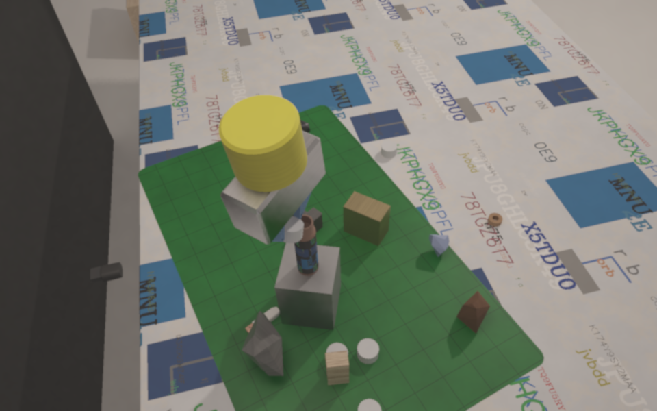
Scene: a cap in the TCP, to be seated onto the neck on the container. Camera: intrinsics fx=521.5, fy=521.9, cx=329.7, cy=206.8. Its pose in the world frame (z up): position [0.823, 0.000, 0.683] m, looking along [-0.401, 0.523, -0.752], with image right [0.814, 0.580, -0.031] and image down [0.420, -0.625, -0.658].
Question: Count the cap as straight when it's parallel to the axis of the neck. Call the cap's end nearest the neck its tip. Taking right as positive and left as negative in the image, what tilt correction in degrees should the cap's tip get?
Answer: 9.8°
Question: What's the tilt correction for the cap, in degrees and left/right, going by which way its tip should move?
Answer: 9.8° right
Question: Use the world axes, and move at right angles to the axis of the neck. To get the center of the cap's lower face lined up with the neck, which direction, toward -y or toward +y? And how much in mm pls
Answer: 26 mm +y
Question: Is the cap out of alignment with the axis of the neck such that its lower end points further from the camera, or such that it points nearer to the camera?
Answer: Nearer
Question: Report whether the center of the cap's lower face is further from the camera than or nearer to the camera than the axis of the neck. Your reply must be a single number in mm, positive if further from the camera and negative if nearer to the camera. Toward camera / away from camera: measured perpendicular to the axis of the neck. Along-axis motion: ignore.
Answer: -20
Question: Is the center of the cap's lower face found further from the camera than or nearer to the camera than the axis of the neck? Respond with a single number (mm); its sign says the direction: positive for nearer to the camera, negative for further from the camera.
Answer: 20
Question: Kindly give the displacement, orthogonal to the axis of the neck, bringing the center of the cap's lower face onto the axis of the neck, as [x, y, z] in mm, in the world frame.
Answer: [-1.5, 26.0, 0.0]
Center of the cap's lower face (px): (289, 235)
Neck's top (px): (303, 222)
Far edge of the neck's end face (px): (302, 214)
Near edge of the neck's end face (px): (304, 229)
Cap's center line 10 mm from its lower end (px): (290, 228)
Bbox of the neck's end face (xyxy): [293, 214, 312, 229]
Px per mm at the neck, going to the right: 0.9
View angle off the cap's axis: 50.7 deg
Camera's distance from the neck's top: 60.5 cm
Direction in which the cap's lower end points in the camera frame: [-0.11, 0.80, 0.58]
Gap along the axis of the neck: 4 mm
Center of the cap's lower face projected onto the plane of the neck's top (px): (290, 237)
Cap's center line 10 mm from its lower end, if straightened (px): (289, 229)
